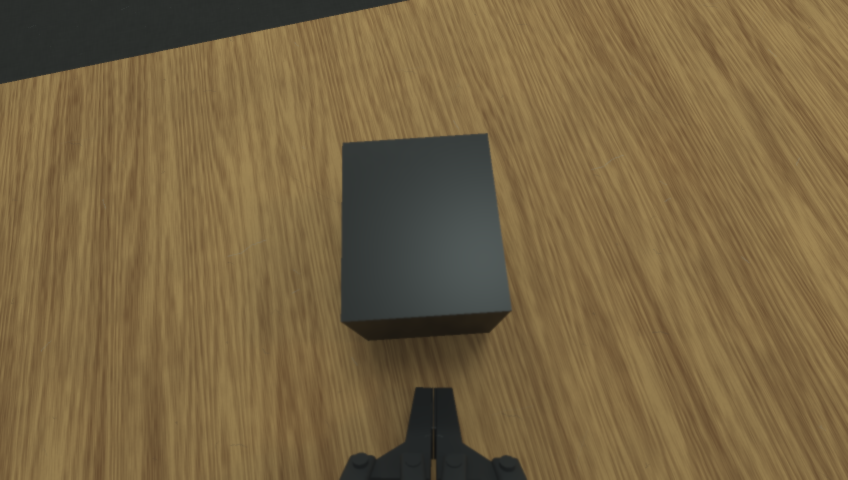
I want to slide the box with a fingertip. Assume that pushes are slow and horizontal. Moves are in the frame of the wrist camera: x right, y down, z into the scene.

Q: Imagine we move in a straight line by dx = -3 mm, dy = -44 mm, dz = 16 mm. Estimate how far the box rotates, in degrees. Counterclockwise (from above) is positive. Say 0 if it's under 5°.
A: 0

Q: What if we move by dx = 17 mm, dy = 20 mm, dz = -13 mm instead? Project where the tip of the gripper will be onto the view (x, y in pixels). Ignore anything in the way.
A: (482, 472)
